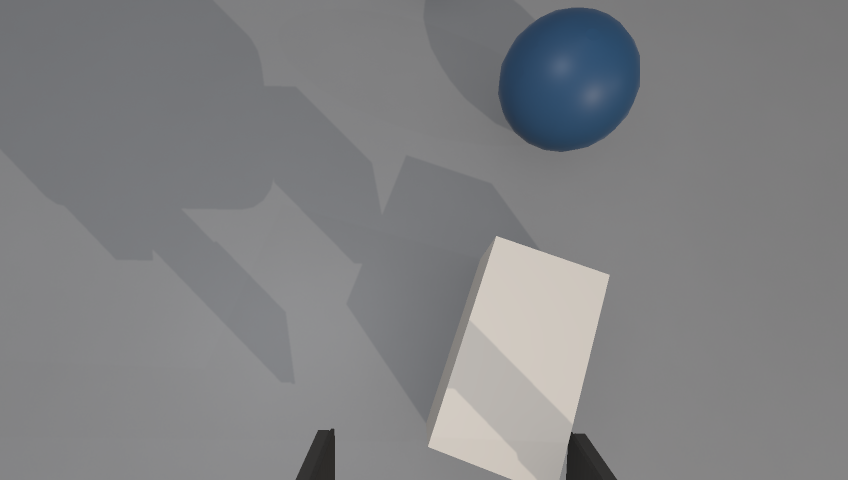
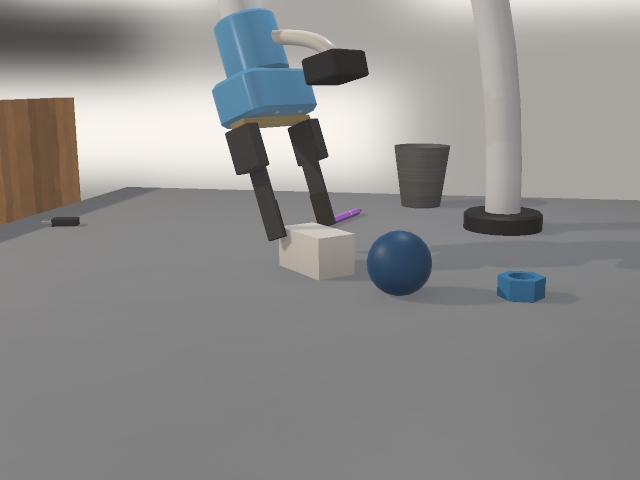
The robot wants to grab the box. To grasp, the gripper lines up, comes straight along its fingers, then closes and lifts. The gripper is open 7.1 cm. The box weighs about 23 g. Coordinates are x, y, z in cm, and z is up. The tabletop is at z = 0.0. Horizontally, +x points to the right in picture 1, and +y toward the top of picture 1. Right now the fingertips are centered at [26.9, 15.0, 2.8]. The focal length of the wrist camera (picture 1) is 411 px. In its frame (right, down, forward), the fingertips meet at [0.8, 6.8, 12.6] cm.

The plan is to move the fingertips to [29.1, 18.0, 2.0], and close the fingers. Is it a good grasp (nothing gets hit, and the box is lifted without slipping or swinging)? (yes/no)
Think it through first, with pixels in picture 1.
Open fingertips: [410, 355] and [617, 358]
Their height above the table: 2.0 cm
Way in: clear.
The fingers overlap it by 2.1 cm from their tips.
Width at the pads: 4.6 cm
Once gripped, the pads press on it head-on.
Weight: about 23 g
Center of mass: [510, 355]
The pads can hold that.
Answer: yes

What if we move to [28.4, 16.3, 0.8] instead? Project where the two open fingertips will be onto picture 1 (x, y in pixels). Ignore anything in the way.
[390, 403] and [587, 406]
